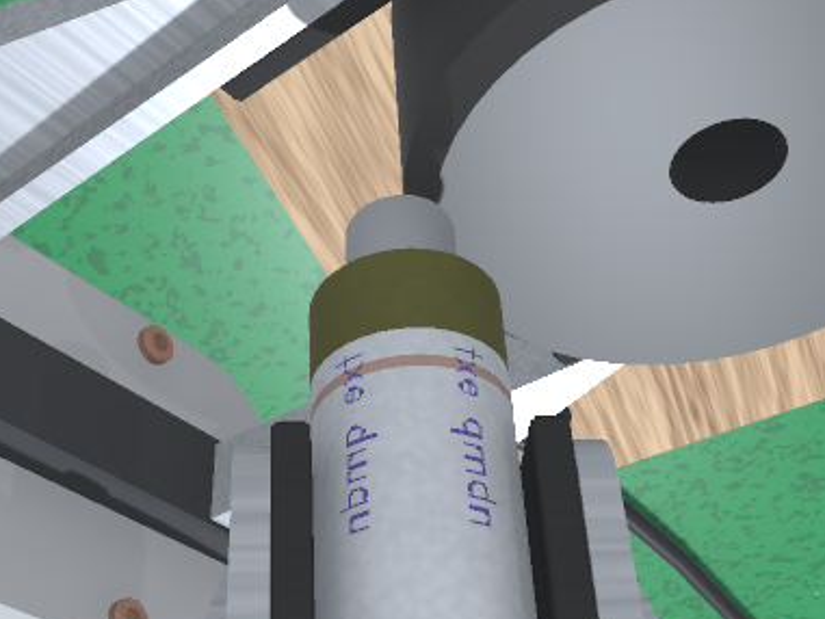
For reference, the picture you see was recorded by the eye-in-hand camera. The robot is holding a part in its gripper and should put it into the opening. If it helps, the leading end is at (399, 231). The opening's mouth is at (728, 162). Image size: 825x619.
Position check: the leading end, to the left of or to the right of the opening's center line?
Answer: Left
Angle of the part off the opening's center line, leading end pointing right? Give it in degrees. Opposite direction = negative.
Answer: 0
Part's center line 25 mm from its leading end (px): (420, 551)
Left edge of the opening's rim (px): (669, 173)
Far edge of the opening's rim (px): (728, 201)
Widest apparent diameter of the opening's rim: 123 px
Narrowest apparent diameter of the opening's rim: 78 px
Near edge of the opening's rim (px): (728, 120)
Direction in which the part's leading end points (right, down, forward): [-0.02, -0.85, 0.52]
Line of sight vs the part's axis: 48 degrees
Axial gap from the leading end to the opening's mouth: 1.9 mm
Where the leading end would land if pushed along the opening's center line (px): (398, 210)
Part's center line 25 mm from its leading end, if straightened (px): (420, 551)
